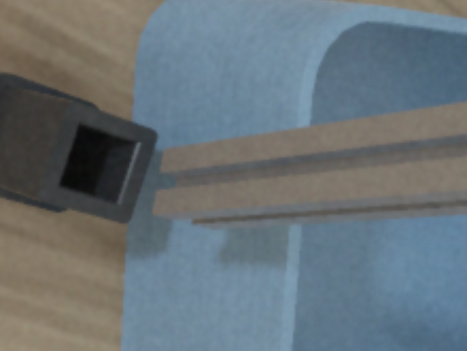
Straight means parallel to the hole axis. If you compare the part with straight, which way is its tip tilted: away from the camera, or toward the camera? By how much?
Away from the camera, 7 degrees
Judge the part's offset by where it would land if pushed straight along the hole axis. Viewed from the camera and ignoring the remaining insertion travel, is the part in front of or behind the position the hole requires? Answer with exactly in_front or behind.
behind
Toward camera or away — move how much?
1.4 mm toward the camera.
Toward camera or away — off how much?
1.4 mm away from the camera.
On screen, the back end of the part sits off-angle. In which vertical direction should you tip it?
Down
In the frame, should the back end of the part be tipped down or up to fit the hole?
down
